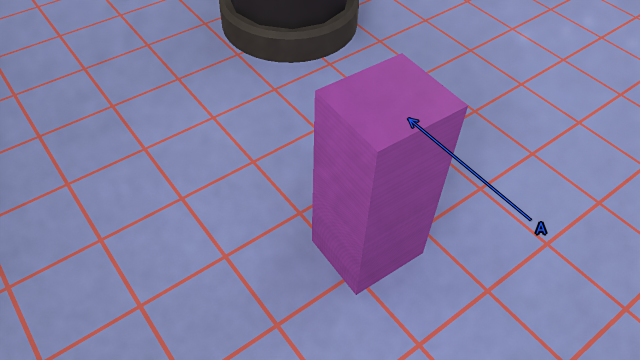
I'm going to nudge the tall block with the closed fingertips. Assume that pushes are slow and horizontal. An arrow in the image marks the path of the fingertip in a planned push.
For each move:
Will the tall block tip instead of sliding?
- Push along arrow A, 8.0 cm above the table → Yes.
